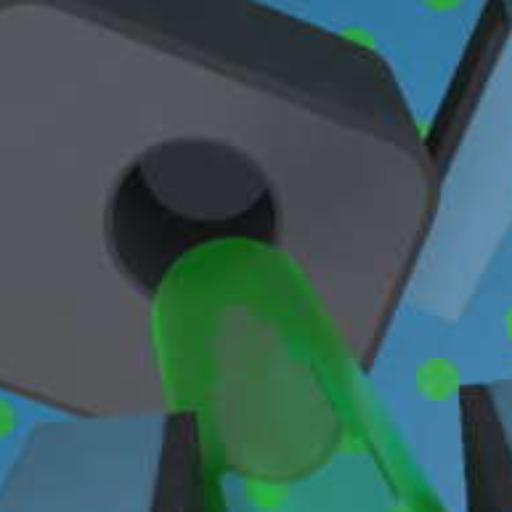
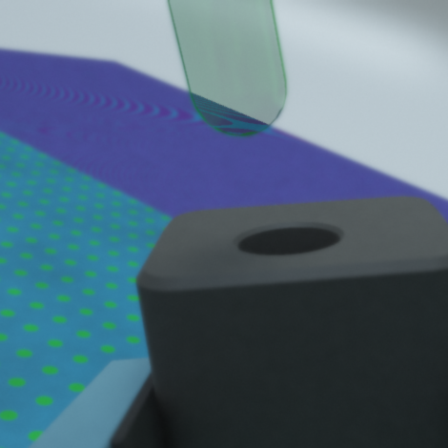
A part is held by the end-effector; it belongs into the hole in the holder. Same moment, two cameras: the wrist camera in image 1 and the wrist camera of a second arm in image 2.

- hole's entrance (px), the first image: (194, 224)
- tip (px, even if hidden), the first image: (227, 301)
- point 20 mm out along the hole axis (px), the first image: (182, 282)
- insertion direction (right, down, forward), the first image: [-0.09, -0.24, 0.97]
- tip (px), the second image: (248, 134)
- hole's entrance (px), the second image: (288, 237)
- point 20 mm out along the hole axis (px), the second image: (275, 80)
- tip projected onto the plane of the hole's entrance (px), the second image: (259, 235)
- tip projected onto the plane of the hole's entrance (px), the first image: (231, 261)
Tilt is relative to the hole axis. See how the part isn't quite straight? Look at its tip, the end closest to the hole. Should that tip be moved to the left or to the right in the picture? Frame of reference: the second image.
Left
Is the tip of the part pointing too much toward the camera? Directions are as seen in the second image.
No
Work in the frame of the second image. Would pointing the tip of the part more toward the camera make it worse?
No
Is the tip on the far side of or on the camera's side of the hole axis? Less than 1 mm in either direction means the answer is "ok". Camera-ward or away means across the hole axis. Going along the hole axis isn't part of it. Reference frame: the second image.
far side
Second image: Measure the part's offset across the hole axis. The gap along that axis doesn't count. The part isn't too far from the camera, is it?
Yes, it is.
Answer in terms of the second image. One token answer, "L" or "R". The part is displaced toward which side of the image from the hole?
L
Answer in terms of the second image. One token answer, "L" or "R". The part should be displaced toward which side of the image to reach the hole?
R
